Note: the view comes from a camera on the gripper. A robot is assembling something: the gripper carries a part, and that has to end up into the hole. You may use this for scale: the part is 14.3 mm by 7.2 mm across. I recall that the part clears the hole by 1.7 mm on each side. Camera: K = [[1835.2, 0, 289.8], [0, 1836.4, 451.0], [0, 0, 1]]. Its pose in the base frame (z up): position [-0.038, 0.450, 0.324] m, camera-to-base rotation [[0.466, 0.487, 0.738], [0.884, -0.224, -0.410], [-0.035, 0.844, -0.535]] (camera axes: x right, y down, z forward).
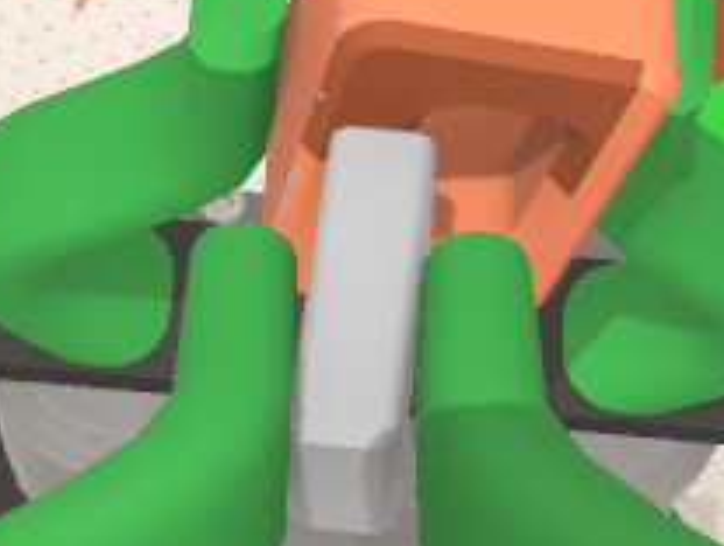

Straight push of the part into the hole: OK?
Not yet. Tilt the part's tail end 5° to the right and 3° further from the camera, pivoting on its tip. Turn it 13° clockwise, as seen from its tail end. Shift the part 6.3 mm to the right and 2.8 mm further from the camera. Then guide it straight in.

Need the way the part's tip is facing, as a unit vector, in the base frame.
[-0.02, 0.13, -0.99]

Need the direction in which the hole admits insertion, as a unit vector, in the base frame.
[-0.10, 0.07, -0.99]

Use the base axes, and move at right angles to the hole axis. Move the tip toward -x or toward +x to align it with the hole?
+x

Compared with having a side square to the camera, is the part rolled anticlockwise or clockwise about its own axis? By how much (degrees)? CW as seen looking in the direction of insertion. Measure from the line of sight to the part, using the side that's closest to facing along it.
Anticlockwise, 4°

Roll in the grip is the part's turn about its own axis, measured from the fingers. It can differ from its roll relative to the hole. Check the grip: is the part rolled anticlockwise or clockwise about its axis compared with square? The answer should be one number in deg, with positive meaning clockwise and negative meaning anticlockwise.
-3

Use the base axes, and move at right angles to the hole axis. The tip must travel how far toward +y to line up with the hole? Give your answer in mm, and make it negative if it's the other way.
4.5
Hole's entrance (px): (470,195)
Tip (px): (384,182)
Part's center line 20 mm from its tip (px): (349,425)
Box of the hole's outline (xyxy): [372, 114, 580, 265]
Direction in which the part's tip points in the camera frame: [0.14, -0.88, 0.46]
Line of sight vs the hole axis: 57°
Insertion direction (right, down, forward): [0.05, -0.90, 0.43]
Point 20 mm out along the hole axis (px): (469,441)

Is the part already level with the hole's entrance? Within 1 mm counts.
Yes
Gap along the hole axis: 0.8 mm
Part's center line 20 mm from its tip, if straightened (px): (376,432)
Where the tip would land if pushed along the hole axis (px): (384,172)
